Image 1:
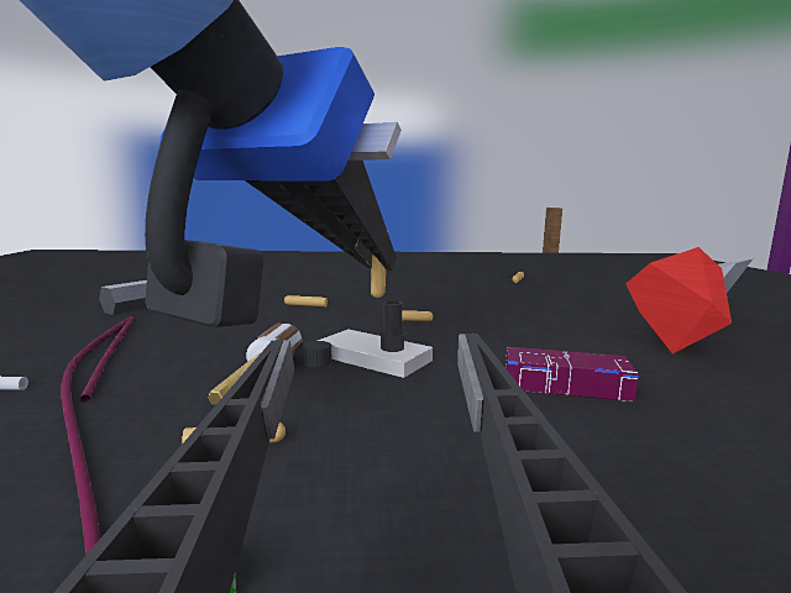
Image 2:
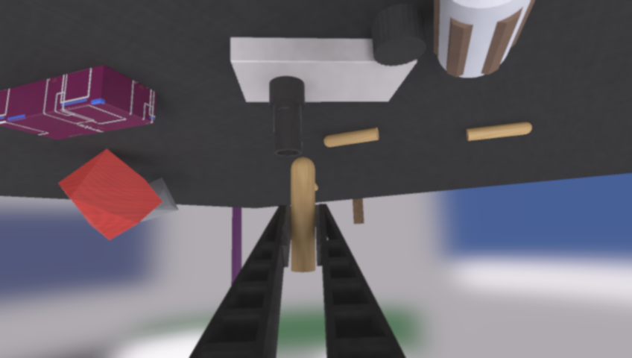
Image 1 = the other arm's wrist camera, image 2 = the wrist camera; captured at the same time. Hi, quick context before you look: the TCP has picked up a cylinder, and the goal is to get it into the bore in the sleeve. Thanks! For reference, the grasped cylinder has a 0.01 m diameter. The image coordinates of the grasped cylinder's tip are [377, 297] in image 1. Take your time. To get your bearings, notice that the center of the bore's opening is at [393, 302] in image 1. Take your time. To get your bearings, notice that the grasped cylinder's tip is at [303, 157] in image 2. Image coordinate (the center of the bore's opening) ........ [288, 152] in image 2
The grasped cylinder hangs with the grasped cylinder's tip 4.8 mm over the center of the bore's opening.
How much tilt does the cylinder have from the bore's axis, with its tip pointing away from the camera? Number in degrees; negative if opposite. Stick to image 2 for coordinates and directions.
-2

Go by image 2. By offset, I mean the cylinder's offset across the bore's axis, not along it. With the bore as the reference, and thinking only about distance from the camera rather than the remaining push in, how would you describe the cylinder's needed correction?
Further from the camera

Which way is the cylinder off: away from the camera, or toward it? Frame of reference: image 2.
toward

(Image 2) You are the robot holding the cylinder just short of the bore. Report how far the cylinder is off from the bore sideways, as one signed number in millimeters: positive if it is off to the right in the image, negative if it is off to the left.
+6.5 mm

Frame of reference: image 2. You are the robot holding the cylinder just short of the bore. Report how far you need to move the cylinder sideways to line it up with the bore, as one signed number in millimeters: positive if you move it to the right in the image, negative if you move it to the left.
-6.5 mm

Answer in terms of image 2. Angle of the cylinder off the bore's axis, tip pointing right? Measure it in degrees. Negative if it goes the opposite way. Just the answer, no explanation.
1

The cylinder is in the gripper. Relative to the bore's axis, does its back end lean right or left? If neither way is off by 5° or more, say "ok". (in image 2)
ok
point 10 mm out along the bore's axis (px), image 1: [393, 288]
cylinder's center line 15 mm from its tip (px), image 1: [378, 276]
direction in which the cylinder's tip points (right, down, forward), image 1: [-0.06, 0.98, 0.20]
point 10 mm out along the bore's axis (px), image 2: [288, 174]
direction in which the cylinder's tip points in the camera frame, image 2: [-0.01, -0.99, 0.13]
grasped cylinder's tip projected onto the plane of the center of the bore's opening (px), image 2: [302, 146]
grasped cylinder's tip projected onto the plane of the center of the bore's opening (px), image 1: [377, 304]

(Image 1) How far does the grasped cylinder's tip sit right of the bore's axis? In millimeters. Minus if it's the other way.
-11.0

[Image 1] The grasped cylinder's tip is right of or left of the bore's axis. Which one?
left
